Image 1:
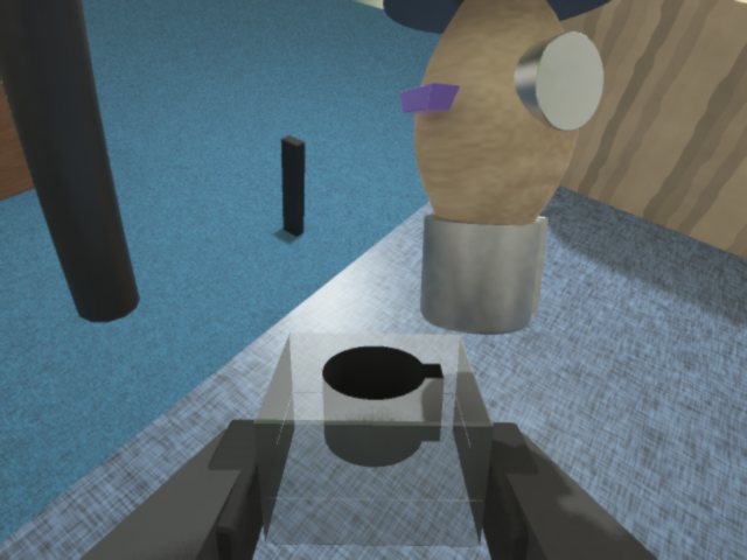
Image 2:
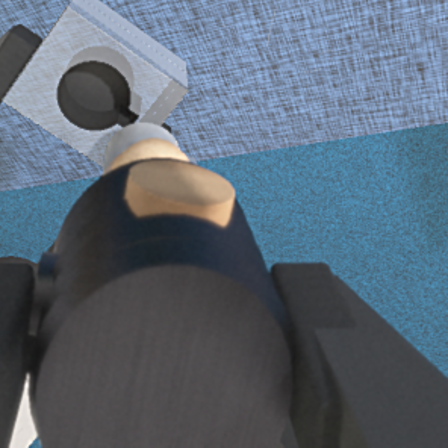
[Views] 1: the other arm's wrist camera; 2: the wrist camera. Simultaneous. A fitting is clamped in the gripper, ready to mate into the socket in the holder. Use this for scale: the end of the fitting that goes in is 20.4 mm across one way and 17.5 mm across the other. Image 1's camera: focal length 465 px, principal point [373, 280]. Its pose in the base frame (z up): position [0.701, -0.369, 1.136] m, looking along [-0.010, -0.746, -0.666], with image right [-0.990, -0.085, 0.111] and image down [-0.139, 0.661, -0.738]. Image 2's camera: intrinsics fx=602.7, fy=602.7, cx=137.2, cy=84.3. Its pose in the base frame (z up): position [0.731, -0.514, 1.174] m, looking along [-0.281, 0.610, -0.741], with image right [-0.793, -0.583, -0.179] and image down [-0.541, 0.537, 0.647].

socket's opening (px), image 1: [374, 370]
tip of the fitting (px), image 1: [474, 316]
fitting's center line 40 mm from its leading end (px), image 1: [493, 47]
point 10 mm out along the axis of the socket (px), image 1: [374, 317]
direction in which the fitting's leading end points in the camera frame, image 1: [-0.02, 0.97, 0.23]
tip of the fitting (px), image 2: [142, 158]
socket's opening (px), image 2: [93, 96]
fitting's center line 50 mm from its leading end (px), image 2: [153, 283]
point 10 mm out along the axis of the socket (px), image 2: [88, 112]
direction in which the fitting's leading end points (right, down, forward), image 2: [-0.02, -0.25, 0.97]
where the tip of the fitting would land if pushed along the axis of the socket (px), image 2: [144, 138]
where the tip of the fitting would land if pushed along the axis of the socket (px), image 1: [468, 375]
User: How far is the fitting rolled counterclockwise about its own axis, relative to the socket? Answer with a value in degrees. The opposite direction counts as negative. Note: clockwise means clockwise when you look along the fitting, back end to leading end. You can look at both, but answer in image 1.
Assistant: +26
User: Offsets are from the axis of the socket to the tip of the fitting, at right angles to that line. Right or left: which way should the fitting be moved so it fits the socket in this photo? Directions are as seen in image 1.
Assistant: left
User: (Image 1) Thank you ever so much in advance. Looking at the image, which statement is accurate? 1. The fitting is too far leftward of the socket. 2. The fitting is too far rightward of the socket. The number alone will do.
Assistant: 2
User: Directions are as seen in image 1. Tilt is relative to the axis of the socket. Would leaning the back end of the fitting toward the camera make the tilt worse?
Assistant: No
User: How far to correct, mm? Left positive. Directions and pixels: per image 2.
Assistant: 14.0 mm
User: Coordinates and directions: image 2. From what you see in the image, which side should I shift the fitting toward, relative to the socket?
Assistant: The left
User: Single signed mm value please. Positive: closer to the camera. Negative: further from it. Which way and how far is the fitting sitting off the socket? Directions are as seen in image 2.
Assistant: -8.1
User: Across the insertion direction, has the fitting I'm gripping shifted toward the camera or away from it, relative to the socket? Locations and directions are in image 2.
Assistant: It has shifted away from the camera.
